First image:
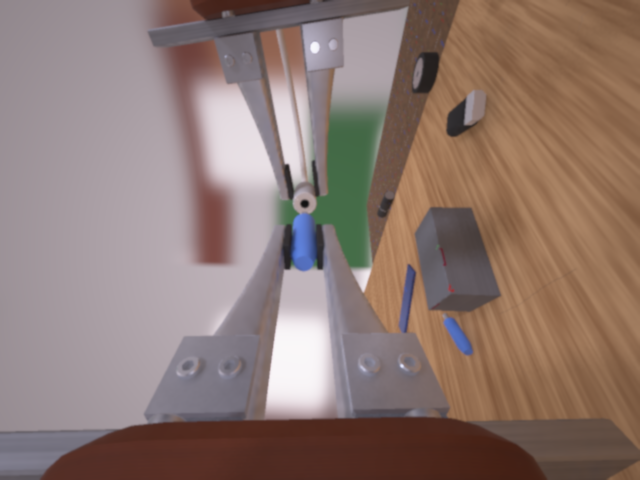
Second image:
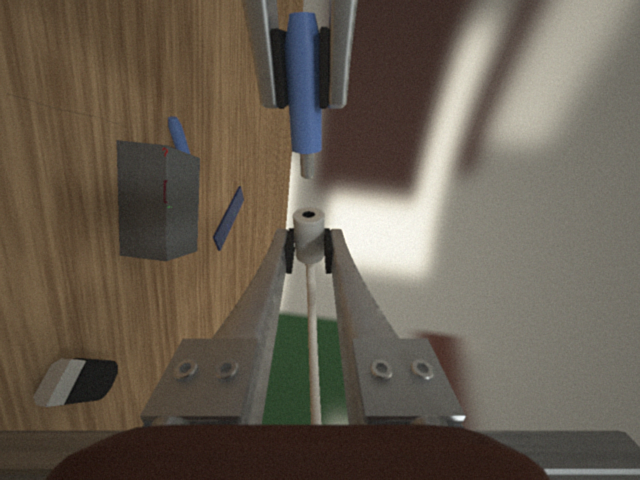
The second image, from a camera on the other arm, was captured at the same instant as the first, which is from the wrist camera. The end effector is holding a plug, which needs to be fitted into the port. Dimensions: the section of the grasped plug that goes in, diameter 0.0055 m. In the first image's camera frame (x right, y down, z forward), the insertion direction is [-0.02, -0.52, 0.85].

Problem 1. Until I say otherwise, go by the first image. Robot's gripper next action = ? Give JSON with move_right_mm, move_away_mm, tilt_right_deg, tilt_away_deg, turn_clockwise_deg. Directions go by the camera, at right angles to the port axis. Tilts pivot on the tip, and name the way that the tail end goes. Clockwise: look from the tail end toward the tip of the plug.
{"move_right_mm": 0.0, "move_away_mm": -0.1, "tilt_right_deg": 0, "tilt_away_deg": 0, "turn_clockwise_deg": 0}
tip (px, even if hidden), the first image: (304, 215)
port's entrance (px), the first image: (304, 203)
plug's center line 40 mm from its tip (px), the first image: (303, 252)
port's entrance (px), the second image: (308, 214)
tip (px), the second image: (307, 177)
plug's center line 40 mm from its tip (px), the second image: (303, 51)
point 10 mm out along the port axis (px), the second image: (307, 194)
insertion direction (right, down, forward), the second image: [0.02, 0.78, 0.63]
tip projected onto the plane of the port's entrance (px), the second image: (308, 214)
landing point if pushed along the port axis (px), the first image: (304, 204)
